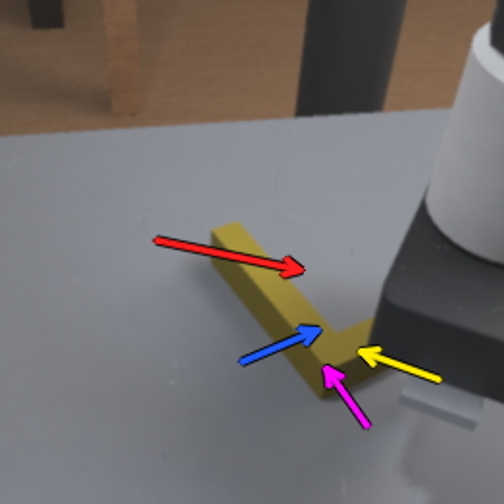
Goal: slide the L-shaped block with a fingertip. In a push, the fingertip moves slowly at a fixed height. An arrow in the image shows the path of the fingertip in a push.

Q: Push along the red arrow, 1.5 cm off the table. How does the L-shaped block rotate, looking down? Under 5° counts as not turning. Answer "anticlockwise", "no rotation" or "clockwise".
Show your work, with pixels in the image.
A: The push goes from [157, 240] to [300, 270].
In the image, it goes mostly right.
The center of mass is at [293, 313]. Projected to the push's height, it's at [294, 307].
The push's line passes above the center of mass.
Pushing right, above the center of mass, turns it clockwise.
Answer: clockwise
